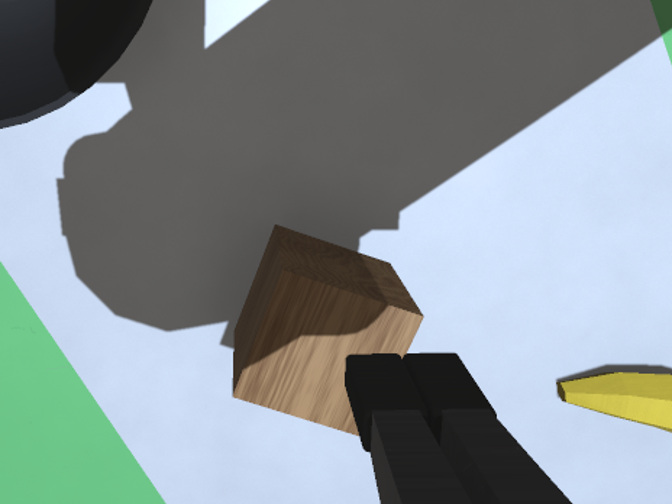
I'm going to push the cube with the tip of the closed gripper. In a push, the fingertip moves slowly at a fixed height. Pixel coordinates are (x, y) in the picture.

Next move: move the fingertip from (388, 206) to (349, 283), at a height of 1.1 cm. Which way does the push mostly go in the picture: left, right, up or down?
down

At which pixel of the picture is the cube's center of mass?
(317, 324)

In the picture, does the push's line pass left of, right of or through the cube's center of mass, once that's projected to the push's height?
Right of it

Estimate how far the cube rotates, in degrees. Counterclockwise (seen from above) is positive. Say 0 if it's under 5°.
-6
